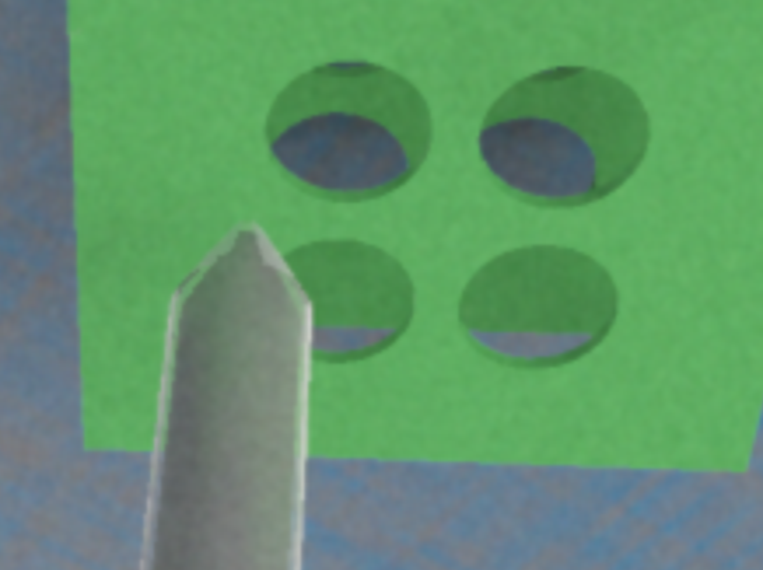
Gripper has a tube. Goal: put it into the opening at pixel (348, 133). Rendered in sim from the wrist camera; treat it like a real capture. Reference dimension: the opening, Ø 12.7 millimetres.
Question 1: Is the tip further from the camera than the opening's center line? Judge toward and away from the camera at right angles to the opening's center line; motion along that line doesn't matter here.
yes
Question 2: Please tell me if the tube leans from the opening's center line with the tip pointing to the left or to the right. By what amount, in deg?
right, 1.4°
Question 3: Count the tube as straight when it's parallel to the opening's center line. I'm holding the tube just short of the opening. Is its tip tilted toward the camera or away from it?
Toward the camera.
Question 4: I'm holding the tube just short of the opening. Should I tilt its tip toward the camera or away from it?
Away from the camera.
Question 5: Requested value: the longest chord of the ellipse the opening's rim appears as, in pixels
169 px
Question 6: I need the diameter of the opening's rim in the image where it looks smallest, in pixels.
141 px
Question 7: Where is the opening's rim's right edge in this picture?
[432, 133]
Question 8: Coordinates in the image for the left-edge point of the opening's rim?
[264, 133]
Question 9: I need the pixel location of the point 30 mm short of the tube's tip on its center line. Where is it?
[224, 521]
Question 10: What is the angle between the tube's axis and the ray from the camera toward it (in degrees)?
38.6°
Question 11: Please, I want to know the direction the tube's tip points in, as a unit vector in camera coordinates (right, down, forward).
[0.09, -0.72, 0.69]
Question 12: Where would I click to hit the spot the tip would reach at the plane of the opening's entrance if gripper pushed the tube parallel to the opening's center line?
[248, 188]
